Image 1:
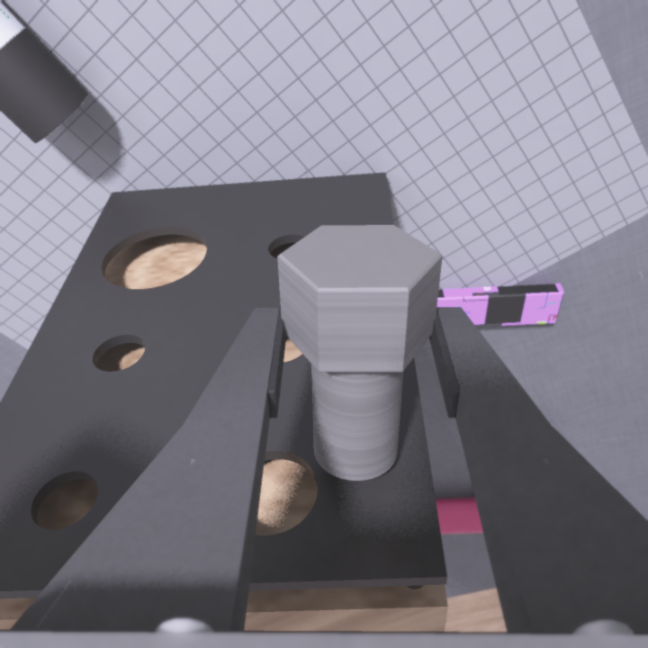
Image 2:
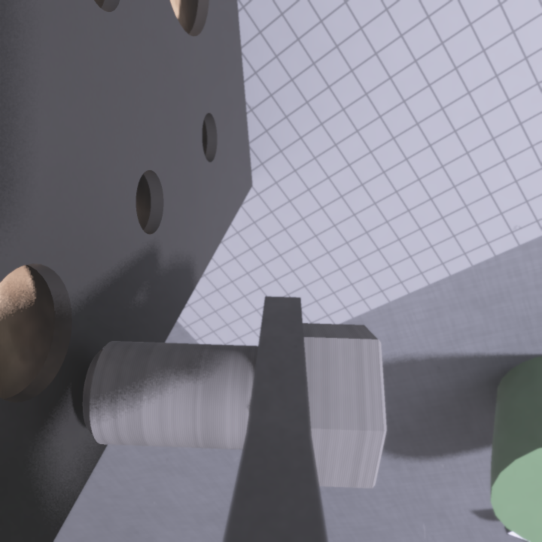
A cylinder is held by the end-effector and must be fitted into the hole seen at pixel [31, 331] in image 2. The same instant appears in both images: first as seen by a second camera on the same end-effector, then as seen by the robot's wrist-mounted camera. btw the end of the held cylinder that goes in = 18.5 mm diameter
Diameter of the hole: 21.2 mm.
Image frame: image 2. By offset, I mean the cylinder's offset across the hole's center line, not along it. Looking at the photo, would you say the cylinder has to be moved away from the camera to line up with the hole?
No
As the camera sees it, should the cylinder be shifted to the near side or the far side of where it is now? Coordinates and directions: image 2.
the near side
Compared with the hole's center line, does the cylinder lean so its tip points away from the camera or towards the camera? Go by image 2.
Towards
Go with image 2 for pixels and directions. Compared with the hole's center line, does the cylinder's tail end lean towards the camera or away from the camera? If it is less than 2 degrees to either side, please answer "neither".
Away
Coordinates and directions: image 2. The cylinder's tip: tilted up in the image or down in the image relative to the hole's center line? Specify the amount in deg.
Down, 4 degrees
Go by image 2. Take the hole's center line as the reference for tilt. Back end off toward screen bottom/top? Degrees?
Toward screen top, 4°
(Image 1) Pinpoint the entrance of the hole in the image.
x=270, y=490
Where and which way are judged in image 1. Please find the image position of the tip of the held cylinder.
x=355, y=455
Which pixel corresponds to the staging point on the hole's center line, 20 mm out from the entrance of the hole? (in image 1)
x=255, y=435
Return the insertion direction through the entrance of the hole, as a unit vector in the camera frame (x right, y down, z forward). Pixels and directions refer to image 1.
[0.08, 0.74, 0.67]
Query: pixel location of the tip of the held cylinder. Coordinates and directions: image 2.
x=98, y=390
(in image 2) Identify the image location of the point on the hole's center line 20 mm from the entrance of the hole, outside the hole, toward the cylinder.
x=152, y=343
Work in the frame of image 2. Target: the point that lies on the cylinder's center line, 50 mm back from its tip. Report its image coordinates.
x=369, y=400
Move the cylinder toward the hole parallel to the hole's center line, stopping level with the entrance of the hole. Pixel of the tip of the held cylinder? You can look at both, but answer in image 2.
x=85, y=389
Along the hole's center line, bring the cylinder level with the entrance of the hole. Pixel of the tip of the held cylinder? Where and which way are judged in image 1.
x=355, y=462
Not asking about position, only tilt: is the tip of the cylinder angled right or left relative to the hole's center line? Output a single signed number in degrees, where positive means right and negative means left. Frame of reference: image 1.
-5
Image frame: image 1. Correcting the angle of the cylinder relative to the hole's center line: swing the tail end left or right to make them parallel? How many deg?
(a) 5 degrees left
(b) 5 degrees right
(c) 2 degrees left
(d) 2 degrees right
a
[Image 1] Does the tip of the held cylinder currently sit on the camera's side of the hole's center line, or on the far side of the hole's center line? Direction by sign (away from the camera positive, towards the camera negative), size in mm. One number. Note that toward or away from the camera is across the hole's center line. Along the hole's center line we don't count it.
3
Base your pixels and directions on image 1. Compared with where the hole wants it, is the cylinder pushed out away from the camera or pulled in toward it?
Pushed out
